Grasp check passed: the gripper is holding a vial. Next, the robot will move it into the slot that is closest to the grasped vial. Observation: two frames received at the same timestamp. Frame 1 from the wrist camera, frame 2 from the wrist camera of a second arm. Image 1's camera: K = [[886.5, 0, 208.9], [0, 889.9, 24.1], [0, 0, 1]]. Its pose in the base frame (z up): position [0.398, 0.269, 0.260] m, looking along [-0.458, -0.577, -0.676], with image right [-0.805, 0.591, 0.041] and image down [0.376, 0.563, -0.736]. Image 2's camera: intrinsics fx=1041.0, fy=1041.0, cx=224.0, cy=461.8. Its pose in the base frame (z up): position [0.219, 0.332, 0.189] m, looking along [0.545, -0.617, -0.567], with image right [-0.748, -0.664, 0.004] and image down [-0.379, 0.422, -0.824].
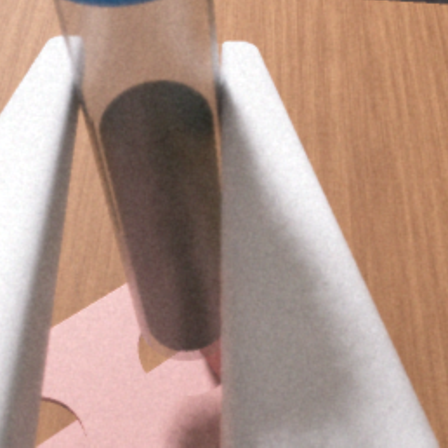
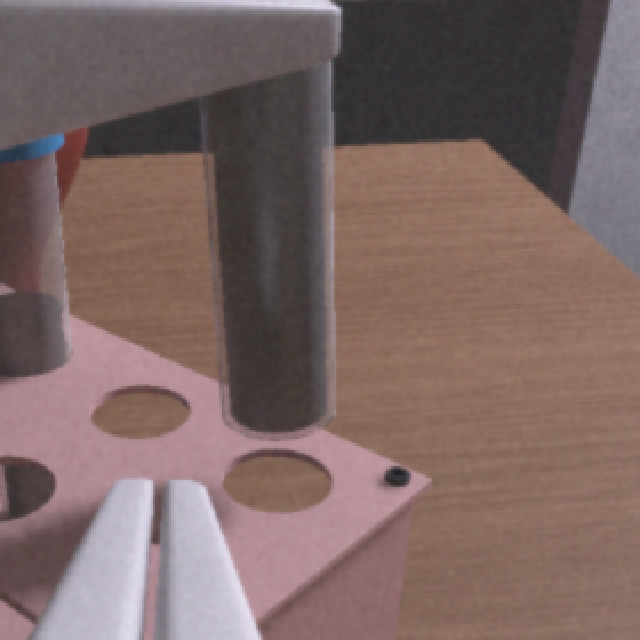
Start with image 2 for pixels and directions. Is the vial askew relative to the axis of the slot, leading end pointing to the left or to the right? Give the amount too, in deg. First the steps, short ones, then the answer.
Leading end at (278, 416)
50 mm back along its center line: (268, 175)
If it were straight, that would be at (288, 182)
The difference has a component of 19.8 px to the left
At about 5.46 px/mm, that's 19.8 / 5.46 = 3.6 mm
Its top leans asin(3.6 / 50) = 4° that way, so its leading end points to the right
=> 4° right
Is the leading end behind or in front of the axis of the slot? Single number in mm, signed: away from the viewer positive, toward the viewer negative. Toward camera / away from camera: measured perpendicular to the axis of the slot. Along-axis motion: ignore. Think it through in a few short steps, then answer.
Image 2: leading end at (278, 416), slot at (277, 479)
Image 1: leading end at (188, 312), slot at (188, 346)
Let g be the gap along the axis, d the offset away from image 2's camera, and s the offset to the right in image 2
s ≈ -0.2 mm
In image 2 it looks 13.1 mm out along the axis: 0.81 g + 0.58 d = 13.1
In image 1 it looks -0.3 mm across the axis (right is positive): -0.97 d + 0.24 s = -0.3
Solving: g = 16.0 mm, d = 0.3 mm
=> 0.3
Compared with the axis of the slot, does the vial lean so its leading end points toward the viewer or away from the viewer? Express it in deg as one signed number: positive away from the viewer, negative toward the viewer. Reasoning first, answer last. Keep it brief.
Leading end at (278, 416)
50 mm back along its center line: (268, 175)
If it were straight, that would be at (288, 182)
The difference has a component of 8.4 px away from the viewer
At about 1.87 px/mm, that's 8.4 / 1.87 = 4.5 mm
Its top leans asin(4.5 / 50) = 5° that way, so its leading end points toward the viewer
=> -5
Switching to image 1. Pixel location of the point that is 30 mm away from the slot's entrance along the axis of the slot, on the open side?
(191, 278)
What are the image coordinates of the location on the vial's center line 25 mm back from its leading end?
(179, 255)
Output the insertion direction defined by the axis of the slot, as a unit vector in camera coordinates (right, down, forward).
[-0.04, 0.74, 0.68]
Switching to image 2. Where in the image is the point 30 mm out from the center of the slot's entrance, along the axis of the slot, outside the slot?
(282, 357)
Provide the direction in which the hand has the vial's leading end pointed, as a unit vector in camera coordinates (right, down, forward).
[0.06, 0.87, 0.49]
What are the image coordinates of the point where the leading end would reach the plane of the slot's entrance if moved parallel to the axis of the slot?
(276, 478)
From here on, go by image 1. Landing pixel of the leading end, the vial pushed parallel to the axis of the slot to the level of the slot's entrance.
(187, 346)
